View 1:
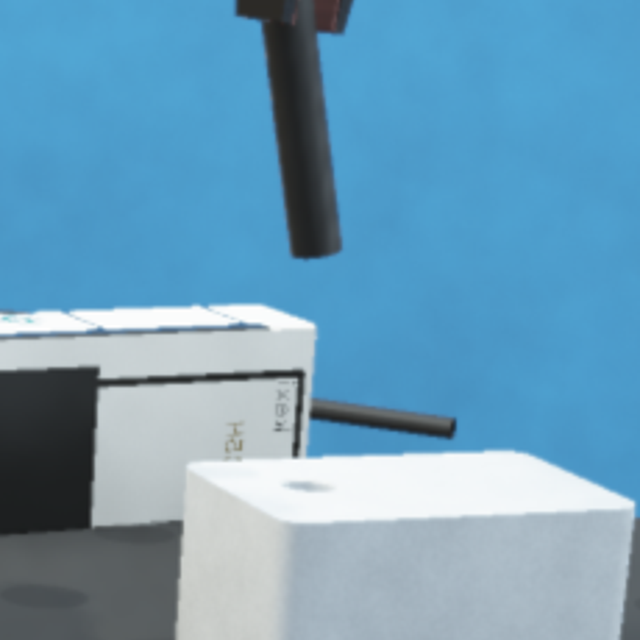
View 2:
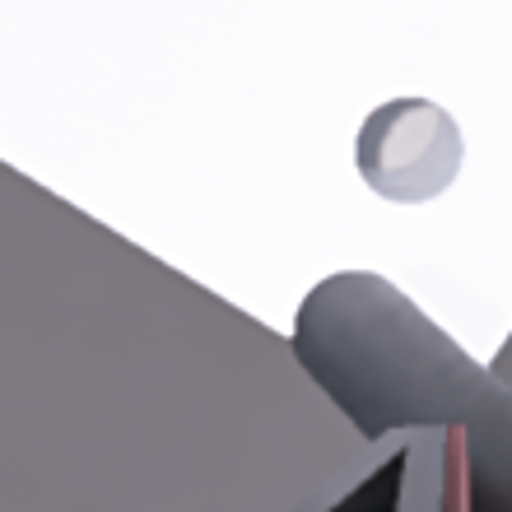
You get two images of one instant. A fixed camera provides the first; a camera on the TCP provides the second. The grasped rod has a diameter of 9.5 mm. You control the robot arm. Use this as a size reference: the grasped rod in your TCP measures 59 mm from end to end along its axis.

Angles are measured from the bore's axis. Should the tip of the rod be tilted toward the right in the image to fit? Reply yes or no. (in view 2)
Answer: yes

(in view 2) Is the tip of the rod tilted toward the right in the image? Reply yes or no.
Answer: no

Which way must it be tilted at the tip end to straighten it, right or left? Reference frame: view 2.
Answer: right

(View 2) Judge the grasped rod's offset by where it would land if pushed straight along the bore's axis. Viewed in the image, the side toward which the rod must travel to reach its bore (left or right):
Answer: Right

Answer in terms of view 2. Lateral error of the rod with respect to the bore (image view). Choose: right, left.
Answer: Left

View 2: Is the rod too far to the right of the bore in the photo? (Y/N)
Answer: N

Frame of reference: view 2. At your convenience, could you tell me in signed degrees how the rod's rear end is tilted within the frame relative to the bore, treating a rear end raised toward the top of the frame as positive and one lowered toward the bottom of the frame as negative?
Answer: -7°

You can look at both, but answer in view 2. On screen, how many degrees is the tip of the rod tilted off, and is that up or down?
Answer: 7°, up

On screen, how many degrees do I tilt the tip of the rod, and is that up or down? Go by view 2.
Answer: 7°, down

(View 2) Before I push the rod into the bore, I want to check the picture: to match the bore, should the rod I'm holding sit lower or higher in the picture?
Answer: higher

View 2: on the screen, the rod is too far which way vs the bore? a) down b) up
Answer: a

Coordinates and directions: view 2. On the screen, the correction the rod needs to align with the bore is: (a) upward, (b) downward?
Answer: (a) upward
